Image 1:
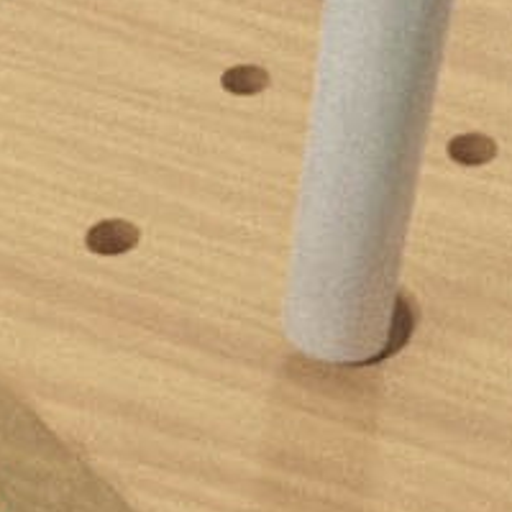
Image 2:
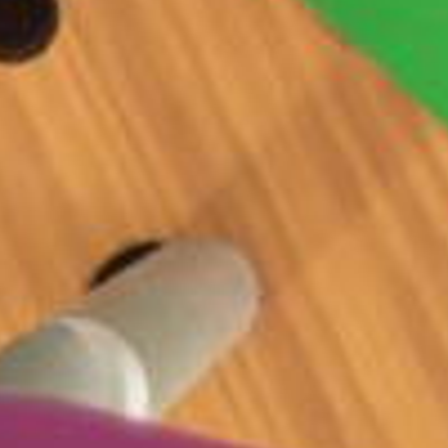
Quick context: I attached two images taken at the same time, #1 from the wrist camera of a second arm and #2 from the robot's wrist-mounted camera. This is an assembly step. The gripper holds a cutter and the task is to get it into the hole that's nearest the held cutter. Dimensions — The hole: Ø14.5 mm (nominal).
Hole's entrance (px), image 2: [152, 308]
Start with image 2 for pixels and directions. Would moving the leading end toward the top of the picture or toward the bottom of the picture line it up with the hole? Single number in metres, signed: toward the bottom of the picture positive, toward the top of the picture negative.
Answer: 0.0020
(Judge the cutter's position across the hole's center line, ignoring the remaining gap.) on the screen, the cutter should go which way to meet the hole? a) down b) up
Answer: a
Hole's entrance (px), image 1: [356, 318]
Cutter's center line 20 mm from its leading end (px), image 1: [356, 198]
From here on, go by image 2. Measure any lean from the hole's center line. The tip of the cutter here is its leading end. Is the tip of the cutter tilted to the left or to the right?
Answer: The tip is tilted to the right.
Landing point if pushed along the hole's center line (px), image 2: [199, 291]
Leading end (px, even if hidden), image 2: [200, 293]
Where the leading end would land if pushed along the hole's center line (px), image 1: [334, 345]
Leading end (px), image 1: [332, 336]
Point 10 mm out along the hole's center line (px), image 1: [349, 259]
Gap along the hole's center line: 0.0015 m
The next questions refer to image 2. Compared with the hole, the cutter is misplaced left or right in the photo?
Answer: Right
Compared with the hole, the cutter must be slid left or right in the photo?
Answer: Left
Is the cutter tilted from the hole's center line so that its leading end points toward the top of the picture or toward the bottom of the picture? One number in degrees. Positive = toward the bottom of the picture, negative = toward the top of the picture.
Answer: 1
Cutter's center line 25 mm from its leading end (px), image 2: [154, 329]
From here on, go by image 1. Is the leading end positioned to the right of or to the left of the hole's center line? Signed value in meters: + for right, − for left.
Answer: -0.0032
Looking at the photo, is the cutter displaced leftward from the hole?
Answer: Yes
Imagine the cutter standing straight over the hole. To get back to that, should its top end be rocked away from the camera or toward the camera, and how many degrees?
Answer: Toward the camera, 7 degrees.
